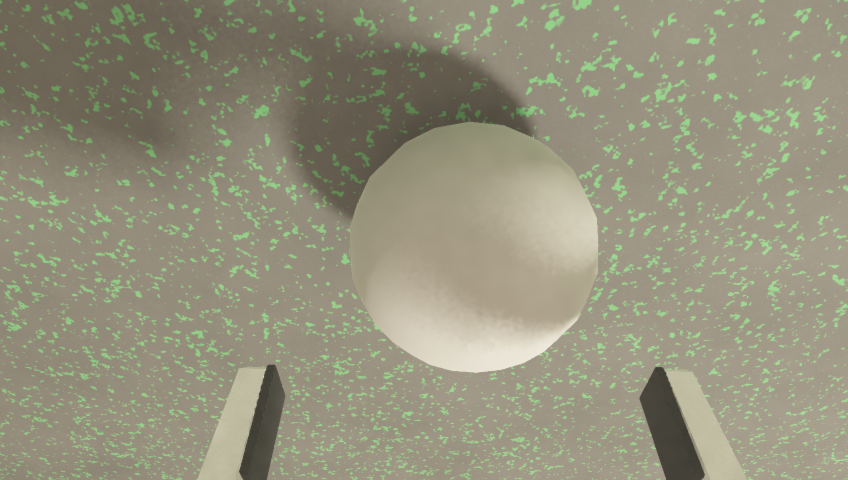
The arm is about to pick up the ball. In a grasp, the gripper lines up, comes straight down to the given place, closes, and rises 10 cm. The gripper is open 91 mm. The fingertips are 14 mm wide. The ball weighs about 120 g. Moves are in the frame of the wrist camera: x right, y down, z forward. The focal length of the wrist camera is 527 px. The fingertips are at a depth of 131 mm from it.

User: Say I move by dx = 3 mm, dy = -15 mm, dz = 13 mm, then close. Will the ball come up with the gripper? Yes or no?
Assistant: No

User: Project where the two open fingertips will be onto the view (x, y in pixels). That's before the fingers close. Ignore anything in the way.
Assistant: [307, 313] and [638, 315]
